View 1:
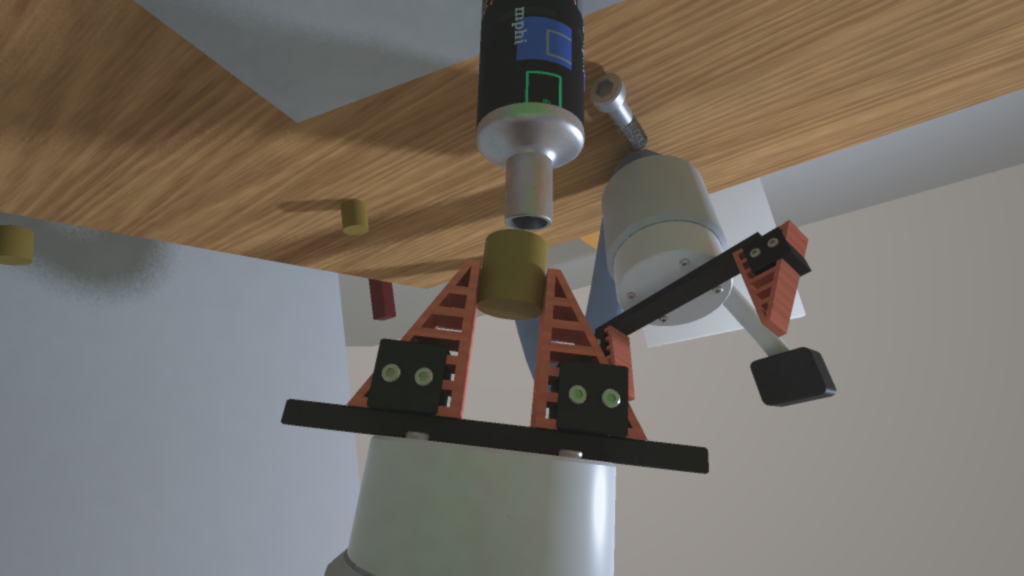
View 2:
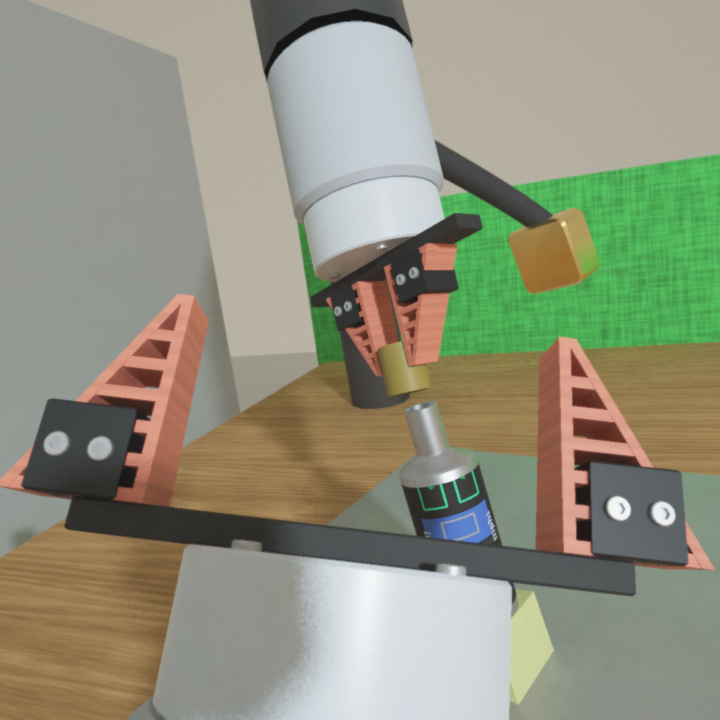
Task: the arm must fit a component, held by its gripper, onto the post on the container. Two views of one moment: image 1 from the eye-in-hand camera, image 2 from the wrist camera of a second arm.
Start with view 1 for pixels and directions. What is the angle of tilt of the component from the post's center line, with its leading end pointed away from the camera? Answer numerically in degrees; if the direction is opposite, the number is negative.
10
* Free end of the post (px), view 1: (528, 223)
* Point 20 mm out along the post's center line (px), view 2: (406, 360)
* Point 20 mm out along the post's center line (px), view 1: (526, 288)
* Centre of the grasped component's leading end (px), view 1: (516, 244)
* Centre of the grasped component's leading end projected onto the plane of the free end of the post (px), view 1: (517, 223)
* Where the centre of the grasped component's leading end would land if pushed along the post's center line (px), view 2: (414, 407)
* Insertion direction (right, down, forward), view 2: [0.29, 0.96, 0.06]
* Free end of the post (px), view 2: (420, 406)
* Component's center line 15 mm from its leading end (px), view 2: (402, 358)
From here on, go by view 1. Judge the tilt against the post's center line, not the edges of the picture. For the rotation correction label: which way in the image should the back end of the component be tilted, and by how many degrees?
Right, 4°
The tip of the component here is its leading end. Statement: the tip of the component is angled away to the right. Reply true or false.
true
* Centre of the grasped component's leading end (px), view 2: (409, 392)
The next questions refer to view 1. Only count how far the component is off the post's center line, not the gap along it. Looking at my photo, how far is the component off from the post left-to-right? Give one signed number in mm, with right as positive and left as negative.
-3.3 mm
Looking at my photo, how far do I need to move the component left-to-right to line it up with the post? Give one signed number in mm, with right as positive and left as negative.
+3.3 mm
